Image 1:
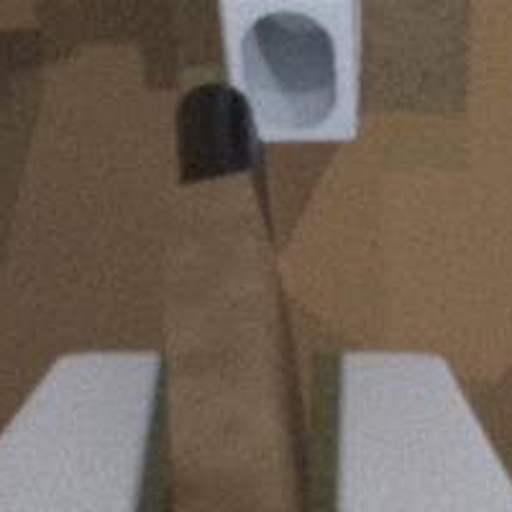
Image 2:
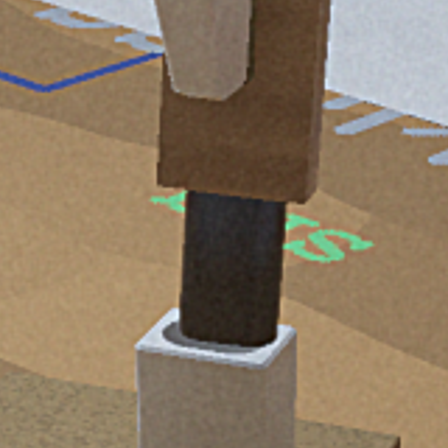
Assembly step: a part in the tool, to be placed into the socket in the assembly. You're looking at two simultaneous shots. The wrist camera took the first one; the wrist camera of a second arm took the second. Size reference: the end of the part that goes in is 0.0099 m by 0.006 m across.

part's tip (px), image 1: [219, 130]
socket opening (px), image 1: [289, 73]
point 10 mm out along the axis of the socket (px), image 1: [280, 149]
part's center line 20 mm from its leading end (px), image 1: [234, 304]
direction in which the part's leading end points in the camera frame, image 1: [-0.13, -0.70, 0.70]
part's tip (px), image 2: [227, 335]
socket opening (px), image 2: [216, 335]
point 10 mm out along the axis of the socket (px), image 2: [215, 243]
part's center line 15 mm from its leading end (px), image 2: [237, 186]
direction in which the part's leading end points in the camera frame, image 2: [-0.09, 0.93, 0.35]
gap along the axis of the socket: 3 mm
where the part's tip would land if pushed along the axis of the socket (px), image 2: [228, 363]
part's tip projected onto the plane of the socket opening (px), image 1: [223, 108]

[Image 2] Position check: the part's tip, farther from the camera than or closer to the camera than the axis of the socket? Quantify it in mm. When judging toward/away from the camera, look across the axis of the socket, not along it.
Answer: 6 mm closer

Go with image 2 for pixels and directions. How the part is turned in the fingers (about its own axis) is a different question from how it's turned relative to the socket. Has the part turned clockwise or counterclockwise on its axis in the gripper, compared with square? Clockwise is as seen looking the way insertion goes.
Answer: counterclockwise

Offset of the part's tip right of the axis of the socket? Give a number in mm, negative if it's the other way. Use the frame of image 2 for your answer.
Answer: 1

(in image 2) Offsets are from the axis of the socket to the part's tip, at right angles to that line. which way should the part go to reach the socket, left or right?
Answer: left

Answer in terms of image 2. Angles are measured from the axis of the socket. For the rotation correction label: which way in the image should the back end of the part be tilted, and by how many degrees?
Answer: Left, 4°

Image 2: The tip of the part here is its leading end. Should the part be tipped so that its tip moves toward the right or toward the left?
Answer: Its tip should move toward the right.

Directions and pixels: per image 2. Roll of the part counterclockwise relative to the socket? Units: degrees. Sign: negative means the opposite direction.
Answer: 8

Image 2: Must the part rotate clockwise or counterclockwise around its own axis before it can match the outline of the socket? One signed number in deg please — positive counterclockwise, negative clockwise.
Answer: -8

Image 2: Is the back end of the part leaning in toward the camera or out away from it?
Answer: away

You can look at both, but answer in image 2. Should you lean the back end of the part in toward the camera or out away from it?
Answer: toward

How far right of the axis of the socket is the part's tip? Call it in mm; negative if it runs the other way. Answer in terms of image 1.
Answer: -5

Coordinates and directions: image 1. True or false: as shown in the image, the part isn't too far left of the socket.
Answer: False
